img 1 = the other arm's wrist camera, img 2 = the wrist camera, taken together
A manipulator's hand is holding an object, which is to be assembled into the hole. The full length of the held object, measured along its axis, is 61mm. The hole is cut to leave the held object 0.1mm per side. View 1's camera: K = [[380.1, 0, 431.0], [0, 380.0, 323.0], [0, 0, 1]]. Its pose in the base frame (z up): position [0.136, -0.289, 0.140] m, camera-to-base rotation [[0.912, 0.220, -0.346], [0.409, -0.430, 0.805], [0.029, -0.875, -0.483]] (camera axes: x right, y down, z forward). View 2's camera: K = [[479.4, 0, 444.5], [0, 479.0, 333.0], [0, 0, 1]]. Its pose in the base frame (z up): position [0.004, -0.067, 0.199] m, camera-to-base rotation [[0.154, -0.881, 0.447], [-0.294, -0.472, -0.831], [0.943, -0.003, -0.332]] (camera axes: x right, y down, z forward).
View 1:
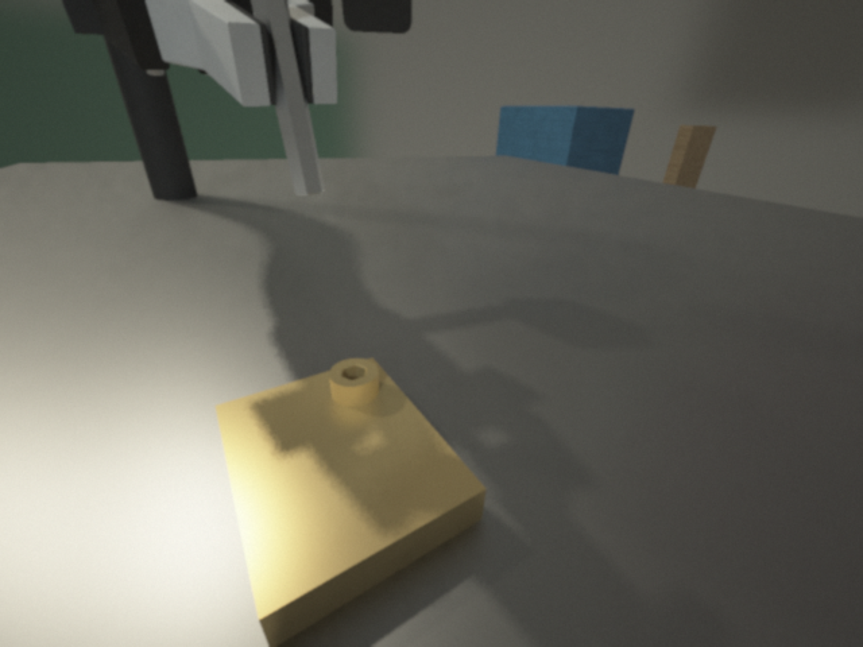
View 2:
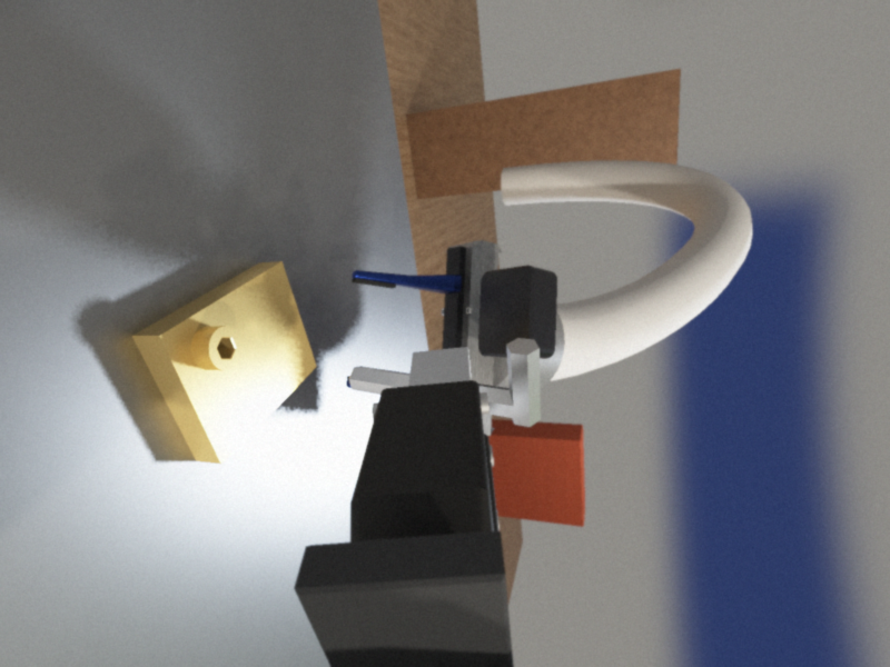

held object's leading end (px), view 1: (310, 193)
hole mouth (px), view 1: (353, 371)
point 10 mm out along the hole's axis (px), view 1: (351, 348)
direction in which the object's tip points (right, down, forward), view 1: [0.08, 0.89, 0.44]
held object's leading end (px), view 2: (355, 377)
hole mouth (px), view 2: (226, 348)
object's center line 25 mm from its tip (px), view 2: (423, 388)
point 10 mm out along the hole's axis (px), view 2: (247, 348)
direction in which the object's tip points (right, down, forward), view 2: [-0.92, -0.10, 0.38]
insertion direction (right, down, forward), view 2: [-0.94, 0.00, 0.33]
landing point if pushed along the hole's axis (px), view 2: (213, 373)
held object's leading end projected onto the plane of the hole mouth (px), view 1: (330, 361)
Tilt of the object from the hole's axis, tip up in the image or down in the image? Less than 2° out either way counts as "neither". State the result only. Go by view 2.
up
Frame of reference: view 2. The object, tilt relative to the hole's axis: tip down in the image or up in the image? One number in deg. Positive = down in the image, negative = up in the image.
-6
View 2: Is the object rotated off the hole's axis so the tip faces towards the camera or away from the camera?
away
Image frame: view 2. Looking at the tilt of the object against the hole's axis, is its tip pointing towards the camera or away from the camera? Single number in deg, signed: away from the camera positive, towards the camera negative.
3
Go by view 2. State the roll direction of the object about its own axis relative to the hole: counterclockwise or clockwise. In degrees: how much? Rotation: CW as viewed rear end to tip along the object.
3° counterclockwise
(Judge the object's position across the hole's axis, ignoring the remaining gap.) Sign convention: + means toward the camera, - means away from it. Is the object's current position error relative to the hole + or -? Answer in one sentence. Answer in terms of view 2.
The error is +.
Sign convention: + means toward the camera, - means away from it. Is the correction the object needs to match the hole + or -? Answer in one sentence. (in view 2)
The correction is -.
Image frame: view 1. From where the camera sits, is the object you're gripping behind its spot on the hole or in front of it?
Behind
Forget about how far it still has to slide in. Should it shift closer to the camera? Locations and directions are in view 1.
Yes
